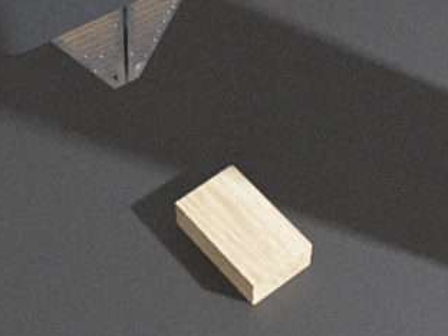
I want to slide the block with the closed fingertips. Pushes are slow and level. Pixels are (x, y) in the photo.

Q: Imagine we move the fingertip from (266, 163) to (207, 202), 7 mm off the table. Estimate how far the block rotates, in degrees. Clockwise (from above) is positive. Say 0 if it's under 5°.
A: -40
